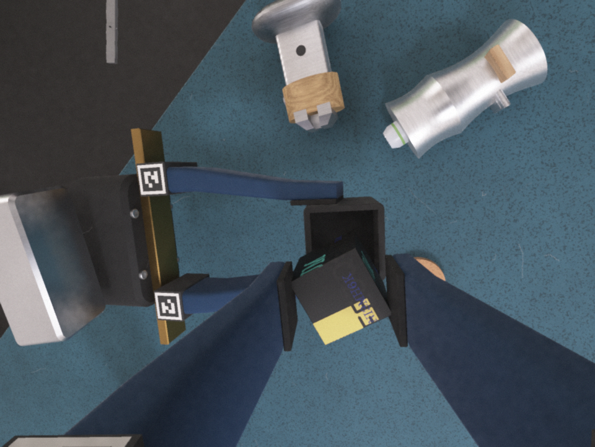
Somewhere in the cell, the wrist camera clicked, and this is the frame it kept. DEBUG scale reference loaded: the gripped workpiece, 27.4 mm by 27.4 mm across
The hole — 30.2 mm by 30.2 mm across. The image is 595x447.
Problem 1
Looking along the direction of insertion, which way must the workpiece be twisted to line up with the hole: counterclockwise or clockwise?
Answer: clockwise

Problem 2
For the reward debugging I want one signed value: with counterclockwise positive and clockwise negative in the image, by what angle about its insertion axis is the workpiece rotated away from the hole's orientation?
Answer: 26°

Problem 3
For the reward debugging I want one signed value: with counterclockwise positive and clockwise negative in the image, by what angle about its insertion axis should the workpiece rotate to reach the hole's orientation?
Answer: -26°

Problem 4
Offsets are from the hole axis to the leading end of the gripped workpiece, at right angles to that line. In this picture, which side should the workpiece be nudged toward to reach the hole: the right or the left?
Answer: It should be nudged toward the right.

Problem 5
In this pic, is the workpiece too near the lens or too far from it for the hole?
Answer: Too far

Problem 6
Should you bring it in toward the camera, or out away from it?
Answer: In toward the camera

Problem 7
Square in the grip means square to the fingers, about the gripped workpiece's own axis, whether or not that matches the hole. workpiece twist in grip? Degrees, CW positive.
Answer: -25°

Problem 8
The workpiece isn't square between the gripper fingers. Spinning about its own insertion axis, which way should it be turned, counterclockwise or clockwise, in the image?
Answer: clockwise

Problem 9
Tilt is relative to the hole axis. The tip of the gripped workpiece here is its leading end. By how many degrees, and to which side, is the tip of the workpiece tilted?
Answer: 3° to the right

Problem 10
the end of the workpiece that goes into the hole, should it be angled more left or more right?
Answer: left

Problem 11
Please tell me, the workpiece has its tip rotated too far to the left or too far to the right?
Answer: Too far to the right.
